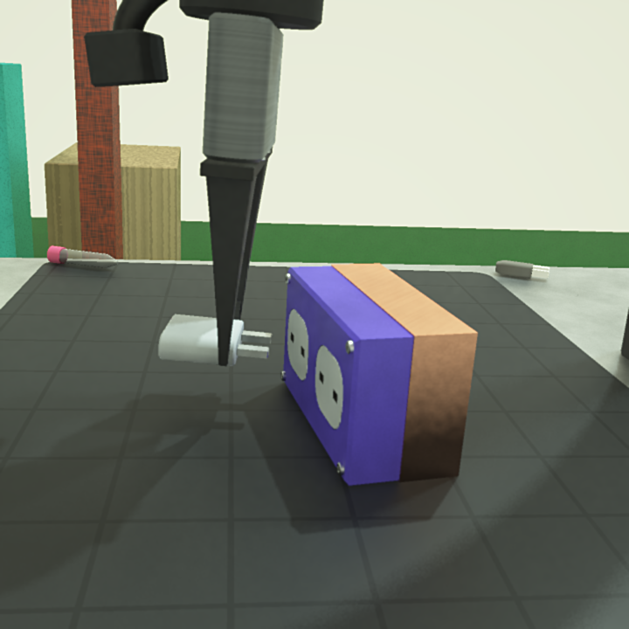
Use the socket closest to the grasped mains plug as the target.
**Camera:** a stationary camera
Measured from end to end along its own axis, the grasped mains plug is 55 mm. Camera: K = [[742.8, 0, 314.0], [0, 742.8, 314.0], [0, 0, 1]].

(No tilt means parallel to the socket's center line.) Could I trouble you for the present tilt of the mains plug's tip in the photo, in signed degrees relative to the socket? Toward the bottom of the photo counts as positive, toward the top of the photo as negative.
+8°

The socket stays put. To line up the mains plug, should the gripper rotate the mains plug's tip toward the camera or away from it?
Rotate the tip 15° away from the camera.

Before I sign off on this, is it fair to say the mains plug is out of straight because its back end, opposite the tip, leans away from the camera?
Yes

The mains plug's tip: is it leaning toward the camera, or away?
toward
